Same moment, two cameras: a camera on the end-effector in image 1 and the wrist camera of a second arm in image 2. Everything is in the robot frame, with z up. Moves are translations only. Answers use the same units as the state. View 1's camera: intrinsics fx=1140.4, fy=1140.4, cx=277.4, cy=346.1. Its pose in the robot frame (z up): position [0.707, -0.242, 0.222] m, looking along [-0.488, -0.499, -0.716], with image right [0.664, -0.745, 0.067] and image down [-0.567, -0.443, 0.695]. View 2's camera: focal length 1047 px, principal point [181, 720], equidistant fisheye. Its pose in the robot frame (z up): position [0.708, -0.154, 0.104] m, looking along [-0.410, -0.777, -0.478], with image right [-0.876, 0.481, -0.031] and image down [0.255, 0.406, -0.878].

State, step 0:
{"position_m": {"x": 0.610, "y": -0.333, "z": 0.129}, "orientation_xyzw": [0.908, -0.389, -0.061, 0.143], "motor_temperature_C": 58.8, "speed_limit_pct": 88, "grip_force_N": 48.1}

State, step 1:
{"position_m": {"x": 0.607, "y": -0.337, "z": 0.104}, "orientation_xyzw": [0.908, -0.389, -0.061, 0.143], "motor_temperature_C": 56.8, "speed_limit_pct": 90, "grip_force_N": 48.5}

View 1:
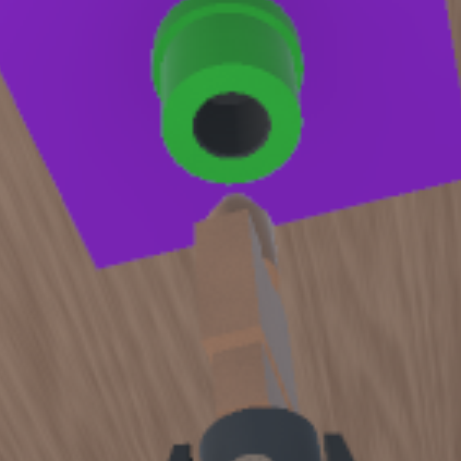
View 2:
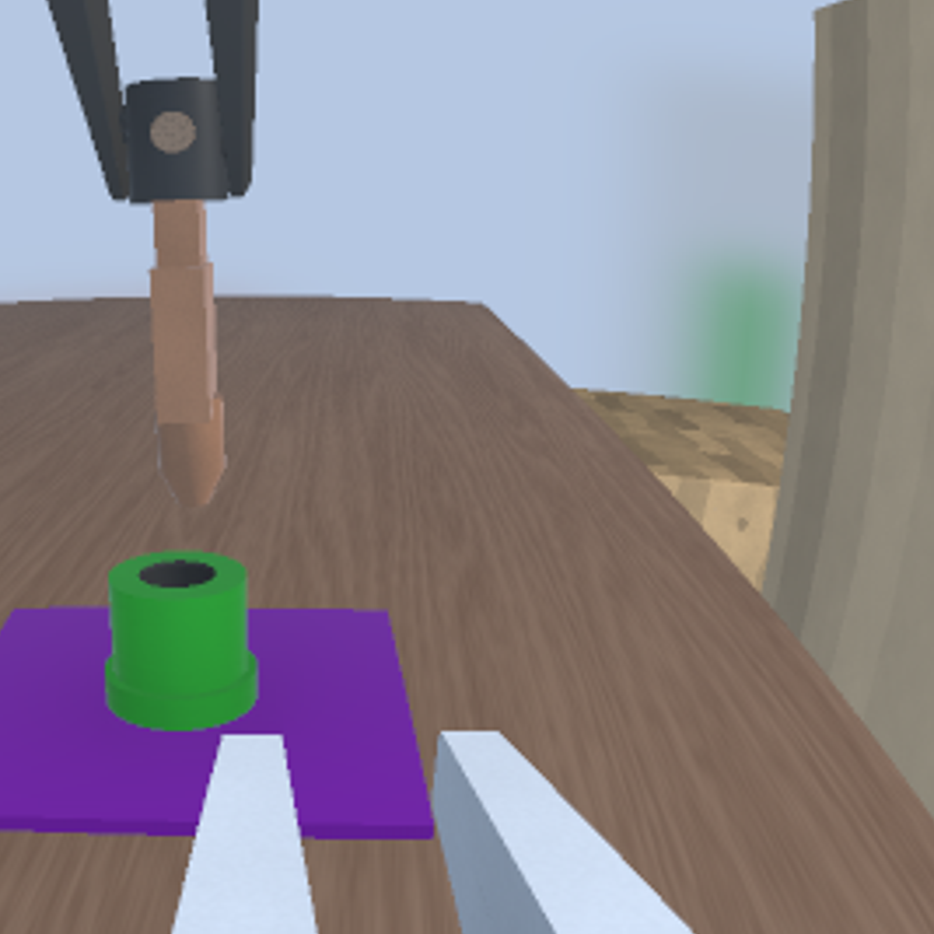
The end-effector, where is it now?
{"x": 0.607, "y": -0.337, "z": 0.104}
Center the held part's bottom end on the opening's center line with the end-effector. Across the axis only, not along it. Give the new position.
{"x": 0.615, "y": -0.330, "z": 0.104}
